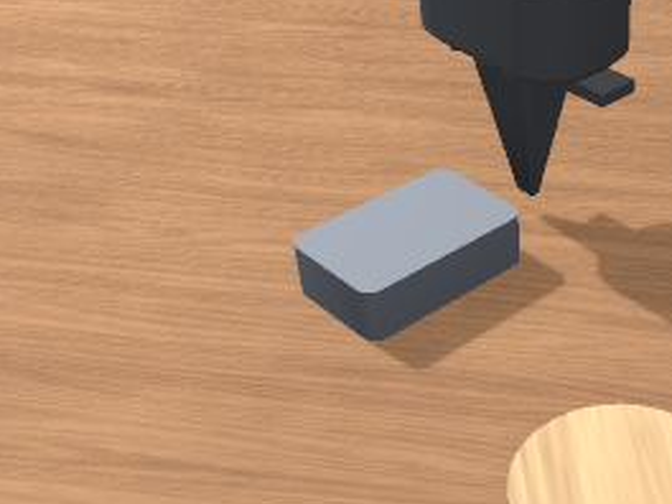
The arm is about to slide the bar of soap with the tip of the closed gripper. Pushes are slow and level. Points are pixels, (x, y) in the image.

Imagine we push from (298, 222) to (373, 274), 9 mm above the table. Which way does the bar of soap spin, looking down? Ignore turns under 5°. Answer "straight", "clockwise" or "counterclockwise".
counterclockwise
